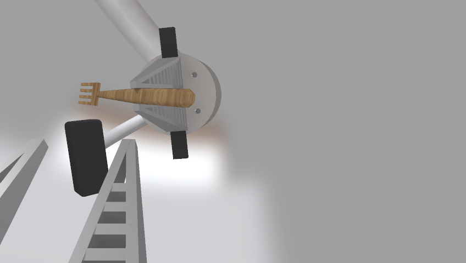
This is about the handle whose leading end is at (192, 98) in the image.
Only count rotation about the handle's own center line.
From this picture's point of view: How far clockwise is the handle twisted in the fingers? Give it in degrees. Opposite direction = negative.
13.8

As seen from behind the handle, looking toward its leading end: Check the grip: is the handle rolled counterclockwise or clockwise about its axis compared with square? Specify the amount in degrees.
Counterclockwise, 13.8°
